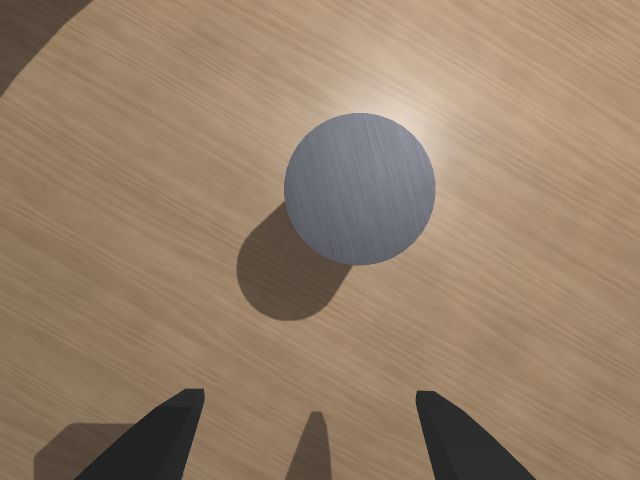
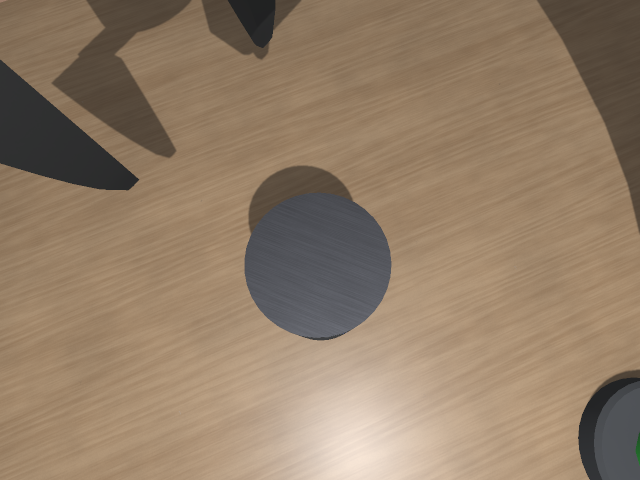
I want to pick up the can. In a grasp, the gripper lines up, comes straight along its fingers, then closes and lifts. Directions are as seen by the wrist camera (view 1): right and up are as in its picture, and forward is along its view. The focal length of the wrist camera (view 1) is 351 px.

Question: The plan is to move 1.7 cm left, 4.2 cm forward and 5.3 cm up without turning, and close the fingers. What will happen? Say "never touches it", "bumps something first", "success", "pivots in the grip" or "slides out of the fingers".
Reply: bumps something first

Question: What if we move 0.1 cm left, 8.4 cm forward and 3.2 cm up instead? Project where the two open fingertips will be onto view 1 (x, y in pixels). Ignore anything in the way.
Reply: (246, 282) and (377, 284)

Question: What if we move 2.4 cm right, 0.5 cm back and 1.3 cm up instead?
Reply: (264, 364) and (482, 366)

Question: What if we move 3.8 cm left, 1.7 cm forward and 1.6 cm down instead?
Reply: (128, 413) and (318, 414)

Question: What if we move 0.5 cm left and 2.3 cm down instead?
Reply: (192, 452) and (404, 454)
